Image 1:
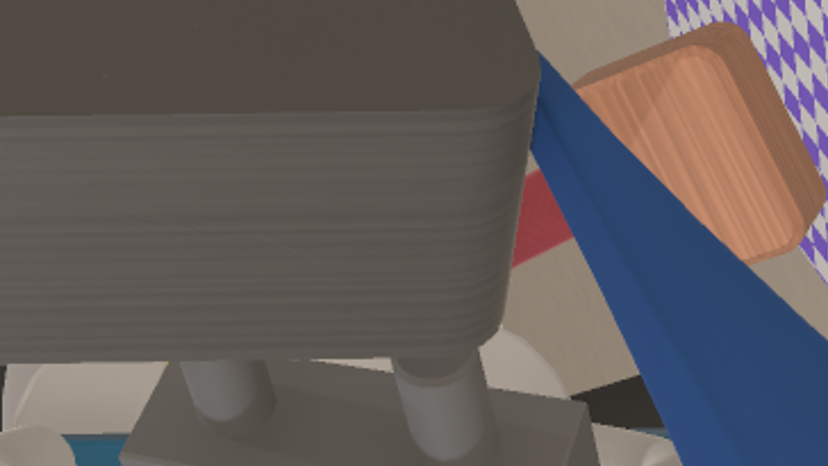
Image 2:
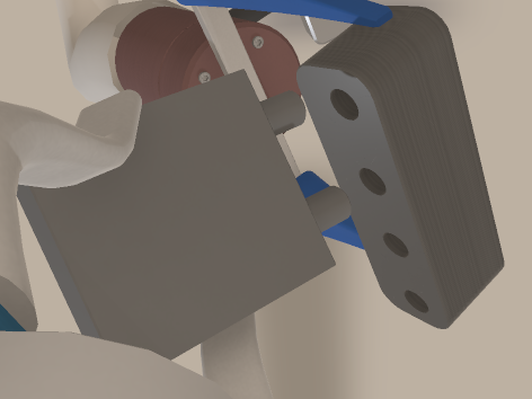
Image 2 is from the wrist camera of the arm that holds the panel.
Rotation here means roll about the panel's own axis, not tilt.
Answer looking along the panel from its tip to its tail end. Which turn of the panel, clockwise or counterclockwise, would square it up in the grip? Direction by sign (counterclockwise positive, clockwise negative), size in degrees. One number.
29
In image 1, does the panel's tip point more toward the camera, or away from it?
Toward
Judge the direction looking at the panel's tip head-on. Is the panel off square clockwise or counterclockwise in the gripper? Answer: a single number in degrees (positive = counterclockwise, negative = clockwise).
-29
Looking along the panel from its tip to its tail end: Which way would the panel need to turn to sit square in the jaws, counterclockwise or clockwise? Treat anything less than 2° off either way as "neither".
Counterclockwise
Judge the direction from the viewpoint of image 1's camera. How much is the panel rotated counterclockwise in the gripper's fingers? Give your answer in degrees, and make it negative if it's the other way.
-29
